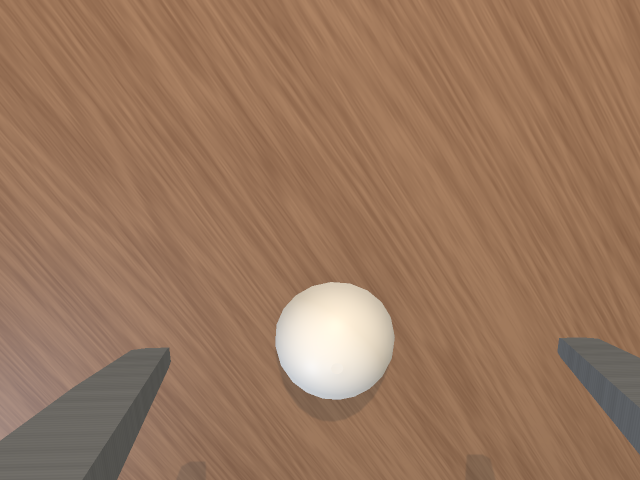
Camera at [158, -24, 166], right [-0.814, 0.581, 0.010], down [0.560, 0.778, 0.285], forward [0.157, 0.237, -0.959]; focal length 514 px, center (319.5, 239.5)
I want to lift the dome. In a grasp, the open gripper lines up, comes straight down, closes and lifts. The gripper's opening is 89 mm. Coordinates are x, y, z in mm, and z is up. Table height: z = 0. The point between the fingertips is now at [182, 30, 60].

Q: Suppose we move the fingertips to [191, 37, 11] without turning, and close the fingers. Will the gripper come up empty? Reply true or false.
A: true

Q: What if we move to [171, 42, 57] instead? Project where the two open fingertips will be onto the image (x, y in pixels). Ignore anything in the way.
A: [243, 360] and [618, 350]
